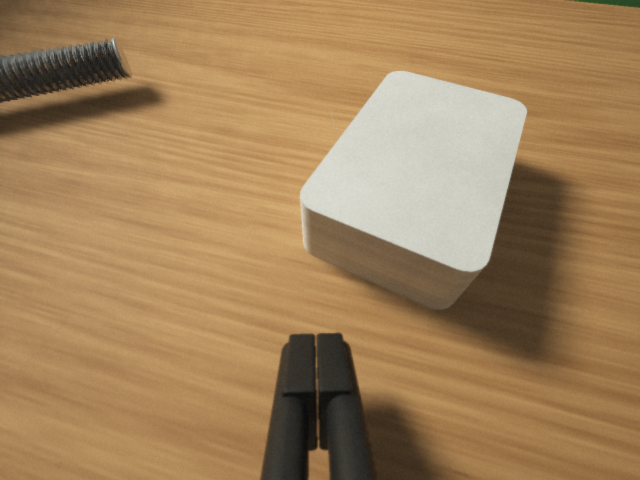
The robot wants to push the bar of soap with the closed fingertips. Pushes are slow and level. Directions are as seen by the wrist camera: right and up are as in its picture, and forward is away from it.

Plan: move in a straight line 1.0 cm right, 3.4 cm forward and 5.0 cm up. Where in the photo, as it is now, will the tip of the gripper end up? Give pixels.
[344, 194]

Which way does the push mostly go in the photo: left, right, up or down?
up

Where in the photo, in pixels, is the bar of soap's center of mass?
[416, 173]

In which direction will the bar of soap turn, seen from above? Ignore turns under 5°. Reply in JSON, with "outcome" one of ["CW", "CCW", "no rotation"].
{"outcome": "CW"}

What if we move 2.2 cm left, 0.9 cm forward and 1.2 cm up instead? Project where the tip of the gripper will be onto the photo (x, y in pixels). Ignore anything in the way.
[241, 306]

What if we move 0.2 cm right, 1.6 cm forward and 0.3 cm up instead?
[324, 330]

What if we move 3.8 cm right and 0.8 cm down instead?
[456, 385]
